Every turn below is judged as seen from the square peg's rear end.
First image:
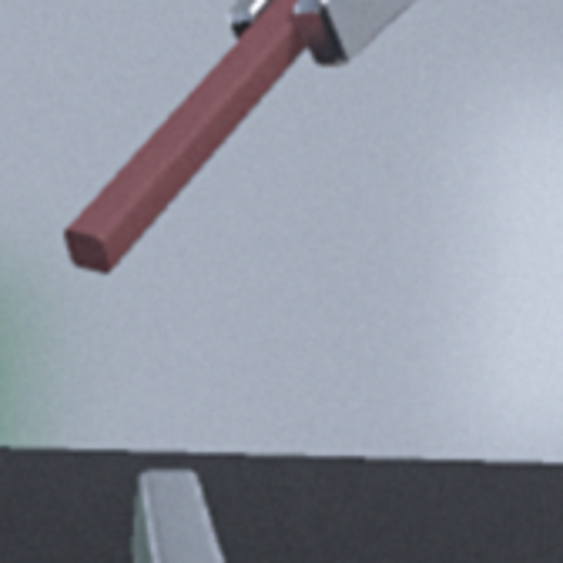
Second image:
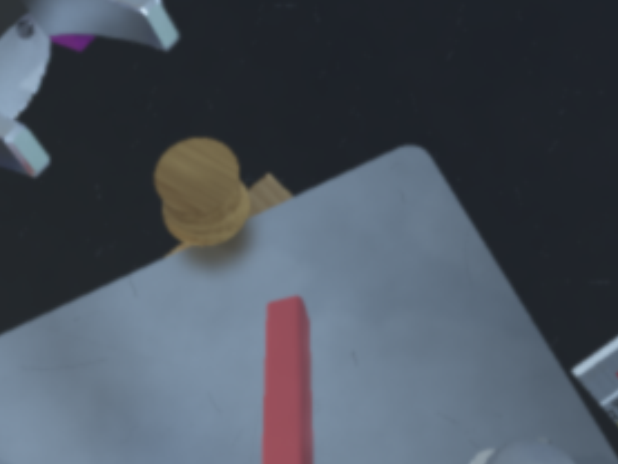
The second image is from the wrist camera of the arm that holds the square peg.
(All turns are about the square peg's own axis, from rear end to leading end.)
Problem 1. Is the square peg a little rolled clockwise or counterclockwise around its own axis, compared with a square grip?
counterclockwise
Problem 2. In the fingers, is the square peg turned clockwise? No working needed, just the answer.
no
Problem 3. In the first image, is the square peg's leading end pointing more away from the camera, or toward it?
toward
